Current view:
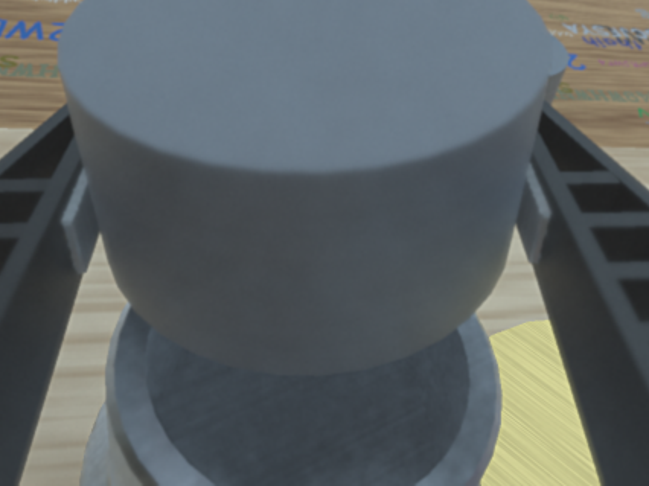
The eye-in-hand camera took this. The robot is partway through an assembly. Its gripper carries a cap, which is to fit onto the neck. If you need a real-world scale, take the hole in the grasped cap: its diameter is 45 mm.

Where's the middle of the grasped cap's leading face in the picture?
(311, 204)
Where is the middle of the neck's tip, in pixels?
(312, 347)
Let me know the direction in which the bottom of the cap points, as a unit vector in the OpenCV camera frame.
[-0.03, 0.81, 0.58]
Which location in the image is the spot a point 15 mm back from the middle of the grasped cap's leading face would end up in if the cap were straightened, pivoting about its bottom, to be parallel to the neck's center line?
(330, 102)
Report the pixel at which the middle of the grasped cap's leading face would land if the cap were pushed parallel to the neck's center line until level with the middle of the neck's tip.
(302, 258)
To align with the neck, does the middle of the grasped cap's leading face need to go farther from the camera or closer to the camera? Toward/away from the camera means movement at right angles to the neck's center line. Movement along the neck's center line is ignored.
closer
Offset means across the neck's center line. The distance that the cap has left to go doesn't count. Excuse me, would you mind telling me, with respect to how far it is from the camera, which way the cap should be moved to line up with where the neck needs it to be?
Nearer the camera
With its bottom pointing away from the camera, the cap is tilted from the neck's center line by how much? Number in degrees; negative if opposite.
0.8
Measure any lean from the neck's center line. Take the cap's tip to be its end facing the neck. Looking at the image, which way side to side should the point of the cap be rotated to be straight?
Left
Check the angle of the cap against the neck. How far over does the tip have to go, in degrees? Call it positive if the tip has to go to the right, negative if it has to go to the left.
-7.9°
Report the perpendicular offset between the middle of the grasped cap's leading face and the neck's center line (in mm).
14
